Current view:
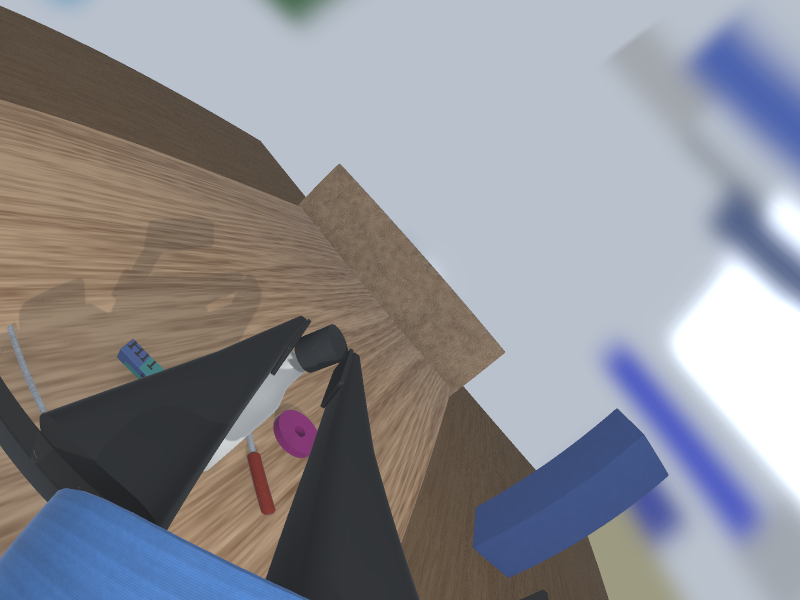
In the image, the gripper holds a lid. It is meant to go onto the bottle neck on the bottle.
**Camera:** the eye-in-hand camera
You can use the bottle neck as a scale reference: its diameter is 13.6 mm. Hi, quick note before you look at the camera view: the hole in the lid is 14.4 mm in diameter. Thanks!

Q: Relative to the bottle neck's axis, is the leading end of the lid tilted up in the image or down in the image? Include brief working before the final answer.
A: Leading end at [305, 355]
10 mm back along its center line: [321, 348]
If it were straight, that would be at [317, 343]
The difference has a component of 6.7 px down in the image
At about 2.08 px/mm, that's 6.7 / 2.08 = 3.2 mm
Its rear end leans asin(3.2 / 10) = 19° that way, so its leading end points up in the image
Answer: Up
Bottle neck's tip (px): [296, 360]
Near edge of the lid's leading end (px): [298, 362]
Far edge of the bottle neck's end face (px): [301, 356]
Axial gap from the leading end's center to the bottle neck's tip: 5.5 mm
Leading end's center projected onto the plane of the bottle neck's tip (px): [298, 361]
